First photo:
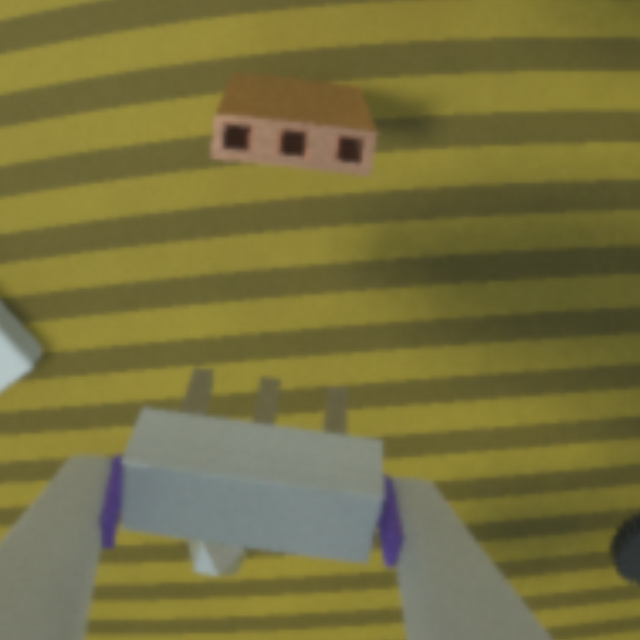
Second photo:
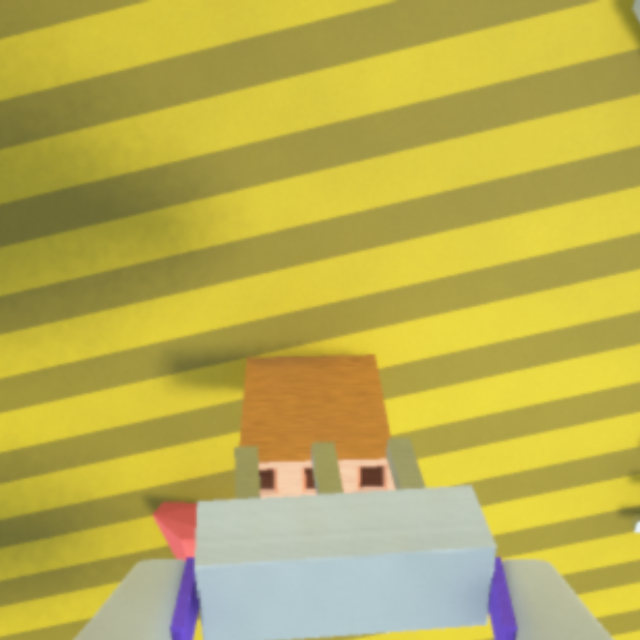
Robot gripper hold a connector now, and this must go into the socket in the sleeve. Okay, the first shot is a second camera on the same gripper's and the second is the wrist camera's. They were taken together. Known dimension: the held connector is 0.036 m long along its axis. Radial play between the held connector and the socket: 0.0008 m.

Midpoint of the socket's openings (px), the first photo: [293, 144]
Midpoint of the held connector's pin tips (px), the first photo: [269, 386]
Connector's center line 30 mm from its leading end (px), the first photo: [252, 491]
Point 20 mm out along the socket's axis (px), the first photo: [292, 171]
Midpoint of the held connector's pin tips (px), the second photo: [322, 452]
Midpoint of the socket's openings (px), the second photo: [317, 480]
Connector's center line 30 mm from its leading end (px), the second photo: [343, 570]
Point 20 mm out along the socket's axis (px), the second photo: [320, 534]
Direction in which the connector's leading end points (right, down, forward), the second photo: [-0.11, -0.56, 0.82]
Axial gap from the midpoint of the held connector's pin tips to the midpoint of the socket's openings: 42.9 mm
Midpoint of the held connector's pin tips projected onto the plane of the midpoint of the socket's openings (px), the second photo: [315, 339]
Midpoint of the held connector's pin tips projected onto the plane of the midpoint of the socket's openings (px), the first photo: [276, 286]
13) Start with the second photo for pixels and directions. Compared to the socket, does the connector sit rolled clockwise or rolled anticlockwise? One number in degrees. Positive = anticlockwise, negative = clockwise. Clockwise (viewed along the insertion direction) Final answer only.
0
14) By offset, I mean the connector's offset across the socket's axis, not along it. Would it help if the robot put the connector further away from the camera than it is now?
Yes
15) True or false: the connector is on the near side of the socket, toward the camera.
True
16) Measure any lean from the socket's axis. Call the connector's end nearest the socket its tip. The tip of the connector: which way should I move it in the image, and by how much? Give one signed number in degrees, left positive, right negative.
-3°
